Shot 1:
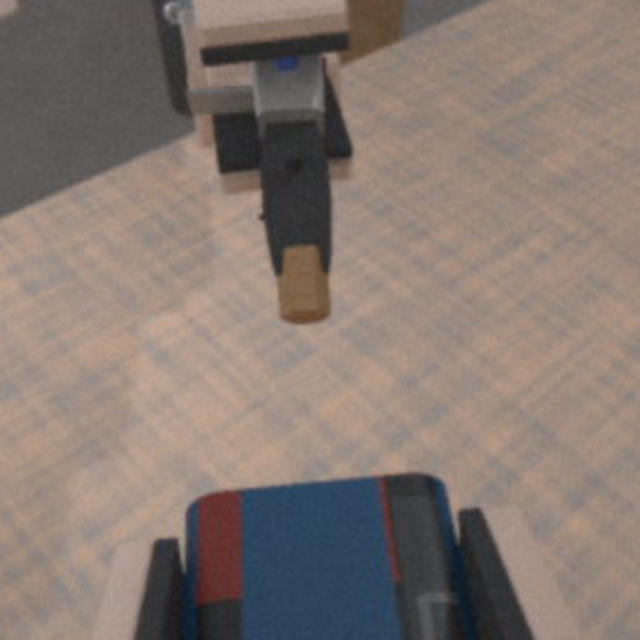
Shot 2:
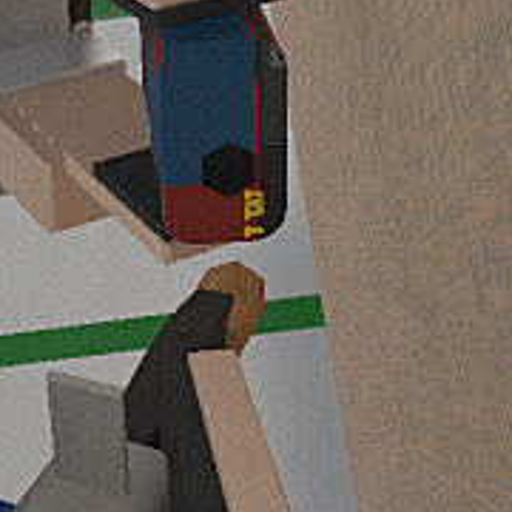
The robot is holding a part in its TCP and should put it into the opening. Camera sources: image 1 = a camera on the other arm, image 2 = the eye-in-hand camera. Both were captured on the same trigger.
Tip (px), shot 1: [305, 317]
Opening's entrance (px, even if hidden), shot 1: [348, 521]
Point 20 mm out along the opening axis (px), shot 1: [332, 383]
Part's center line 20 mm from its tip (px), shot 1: [295, 181]
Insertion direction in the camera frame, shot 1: [0.08, 0.70, -0.71]
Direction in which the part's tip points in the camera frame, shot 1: [0.08, 0.94, -0.32]
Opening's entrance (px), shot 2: [229, 170]
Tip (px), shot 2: [237, 287]
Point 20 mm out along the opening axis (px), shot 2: [254, 257]
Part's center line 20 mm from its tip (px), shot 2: [163, 415]
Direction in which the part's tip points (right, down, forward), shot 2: [0.43, -0.41, 0.80]
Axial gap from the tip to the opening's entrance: 29.1 mm
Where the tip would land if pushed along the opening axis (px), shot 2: [203, 153]
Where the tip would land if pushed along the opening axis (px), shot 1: [324, 507]
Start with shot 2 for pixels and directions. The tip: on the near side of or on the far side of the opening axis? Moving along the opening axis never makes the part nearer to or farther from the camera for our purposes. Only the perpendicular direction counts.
Near side
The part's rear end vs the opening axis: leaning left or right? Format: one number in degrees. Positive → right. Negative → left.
-26
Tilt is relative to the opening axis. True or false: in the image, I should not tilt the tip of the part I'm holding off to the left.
False
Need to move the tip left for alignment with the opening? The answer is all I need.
No
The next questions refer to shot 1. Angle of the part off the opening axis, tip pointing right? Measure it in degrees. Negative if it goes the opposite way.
-2
